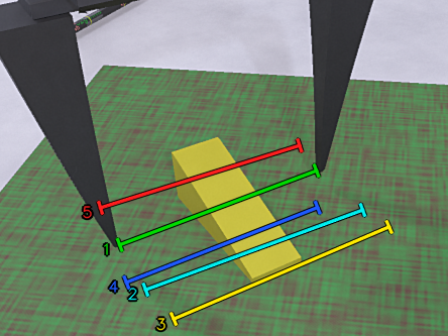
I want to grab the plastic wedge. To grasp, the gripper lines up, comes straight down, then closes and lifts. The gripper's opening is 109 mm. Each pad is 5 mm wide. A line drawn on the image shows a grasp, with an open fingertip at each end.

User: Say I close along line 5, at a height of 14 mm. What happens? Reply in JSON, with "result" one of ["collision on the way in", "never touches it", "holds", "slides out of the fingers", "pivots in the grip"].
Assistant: {"result": "holds"}
